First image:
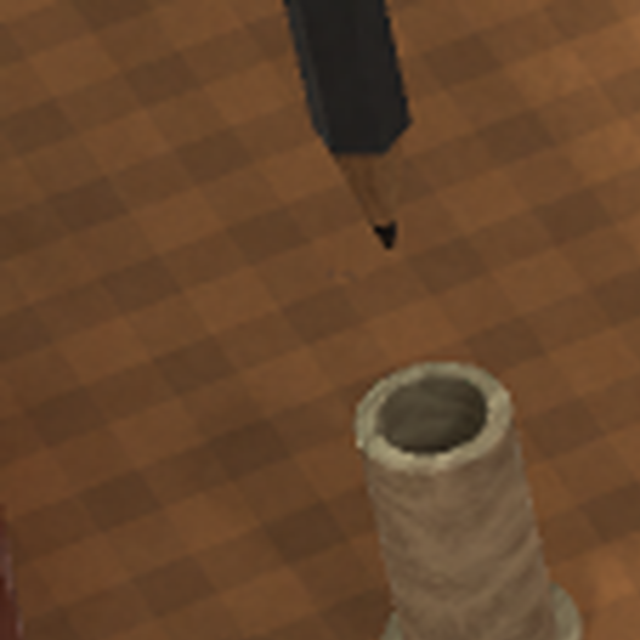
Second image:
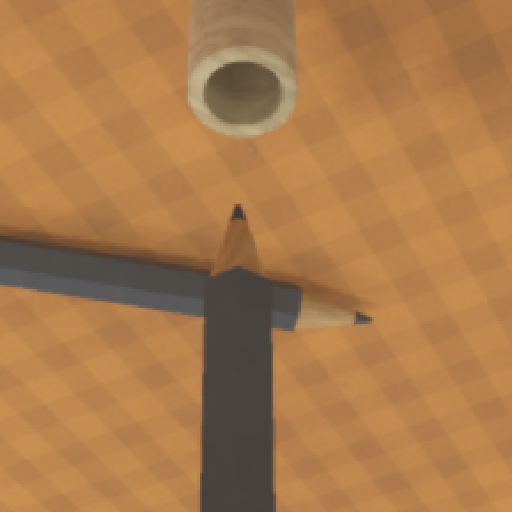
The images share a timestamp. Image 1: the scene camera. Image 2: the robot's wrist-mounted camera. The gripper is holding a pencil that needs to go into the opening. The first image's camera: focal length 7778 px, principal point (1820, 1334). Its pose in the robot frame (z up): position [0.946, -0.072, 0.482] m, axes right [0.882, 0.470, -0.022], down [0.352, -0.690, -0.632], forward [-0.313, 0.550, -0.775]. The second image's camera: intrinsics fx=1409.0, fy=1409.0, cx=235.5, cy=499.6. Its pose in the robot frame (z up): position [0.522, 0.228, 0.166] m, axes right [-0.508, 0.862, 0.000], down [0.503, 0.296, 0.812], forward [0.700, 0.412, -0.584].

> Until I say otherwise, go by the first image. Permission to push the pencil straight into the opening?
Yes. It's lined up and straight, so guide it straight in.
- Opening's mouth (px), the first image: (431, 413)
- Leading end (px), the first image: (389, 246)
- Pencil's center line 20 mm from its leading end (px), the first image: (347, 60)
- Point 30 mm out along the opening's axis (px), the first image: (372, 143)
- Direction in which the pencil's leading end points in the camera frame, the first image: [0.02, 0.63, 0.78]
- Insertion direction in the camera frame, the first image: [0.02, 0.63, 0.77]
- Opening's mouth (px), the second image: (243, 95)
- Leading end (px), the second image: (238, 206)
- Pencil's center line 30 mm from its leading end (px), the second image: (237, 419)
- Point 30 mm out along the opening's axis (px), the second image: (243, 277)
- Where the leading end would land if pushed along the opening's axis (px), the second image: (238, 93)
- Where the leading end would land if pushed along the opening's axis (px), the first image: (427, 418)
